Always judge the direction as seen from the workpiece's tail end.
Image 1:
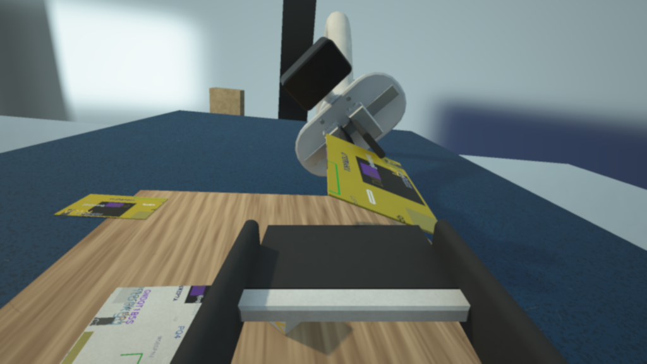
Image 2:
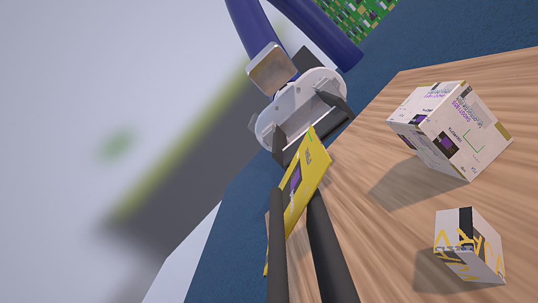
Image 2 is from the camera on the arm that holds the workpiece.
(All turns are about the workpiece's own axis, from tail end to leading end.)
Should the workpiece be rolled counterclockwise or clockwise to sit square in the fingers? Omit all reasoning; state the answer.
counterclockwise
